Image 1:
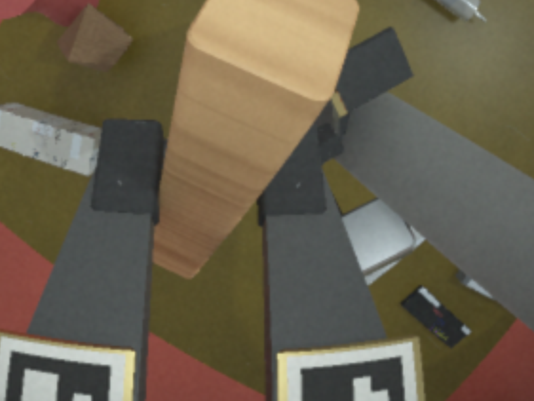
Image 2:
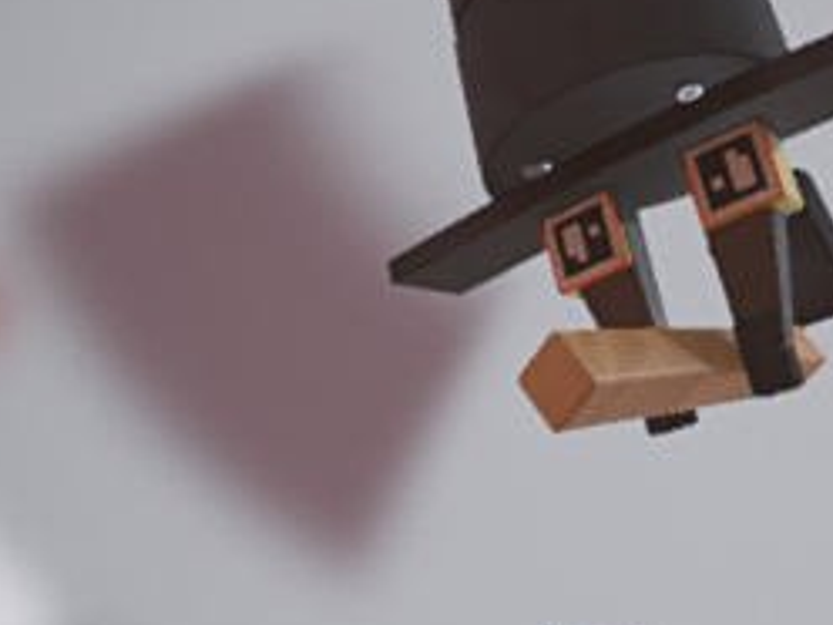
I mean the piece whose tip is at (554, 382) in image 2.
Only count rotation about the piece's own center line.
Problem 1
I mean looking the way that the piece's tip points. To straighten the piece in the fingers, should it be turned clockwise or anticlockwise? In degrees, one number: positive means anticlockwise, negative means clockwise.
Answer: 24
